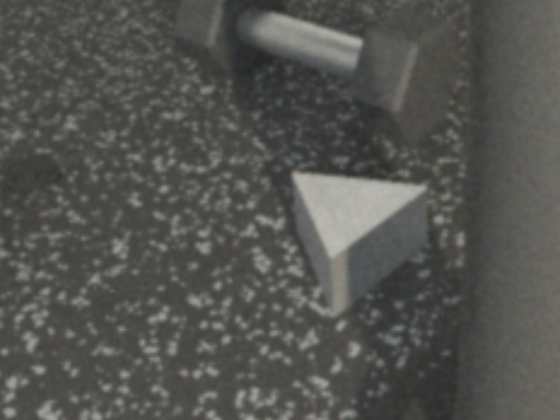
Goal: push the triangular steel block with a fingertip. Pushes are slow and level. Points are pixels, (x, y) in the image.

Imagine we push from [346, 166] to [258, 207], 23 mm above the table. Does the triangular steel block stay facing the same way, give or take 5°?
No.
